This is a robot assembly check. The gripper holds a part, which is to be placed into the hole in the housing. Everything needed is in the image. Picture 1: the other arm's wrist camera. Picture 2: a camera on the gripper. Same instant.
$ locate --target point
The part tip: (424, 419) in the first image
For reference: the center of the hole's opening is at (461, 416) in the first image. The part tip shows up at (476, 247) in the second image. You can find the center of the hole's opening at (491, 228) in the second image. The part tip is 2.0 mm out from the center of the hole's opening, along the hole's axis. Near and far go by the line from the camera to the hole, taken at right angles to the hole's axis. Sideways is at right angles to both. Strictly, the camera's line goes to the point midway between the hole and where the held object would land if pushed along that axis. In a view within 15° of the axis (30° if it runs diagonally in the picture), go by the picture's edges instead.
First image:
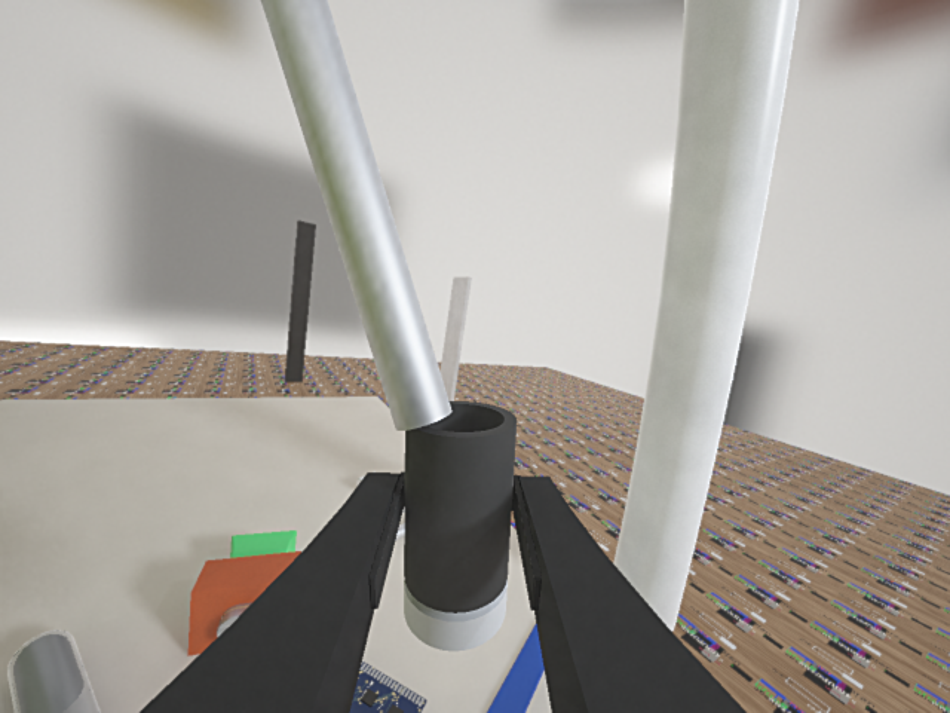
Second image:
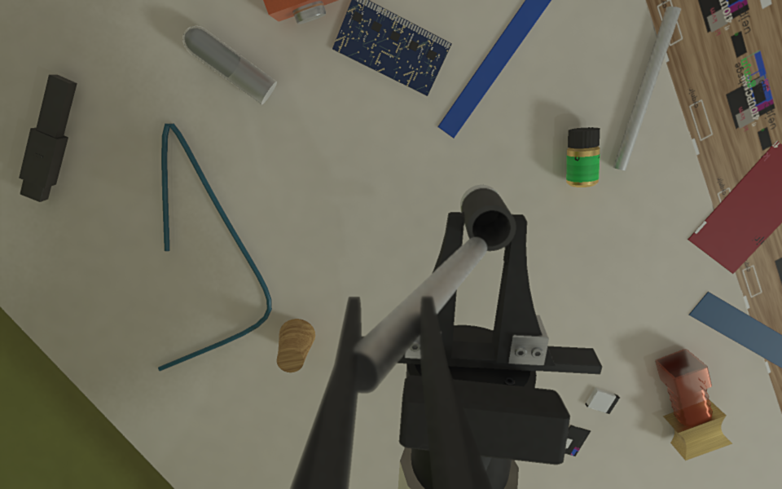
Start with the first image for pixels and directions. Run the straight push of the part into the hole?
Not yet. Tilt the part's back end 18.2 degrees right and 6.5 degrees closer to the camera, pivoting on its tip. Move the part 6.3 mm right and 7.8 mm farther from the camera. Then slide it straight in.
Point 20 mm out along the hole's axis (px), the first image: (465, 305)
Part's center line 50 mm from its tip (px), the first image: (326, 103)
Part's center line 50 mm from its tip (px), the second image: (443, 282)
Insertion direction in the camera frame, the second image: [0.06, -0.34, 0.94]
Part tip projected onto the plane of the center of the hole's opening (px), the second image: (475, 246)
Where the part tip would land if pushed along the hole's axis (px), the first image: (423, 431)
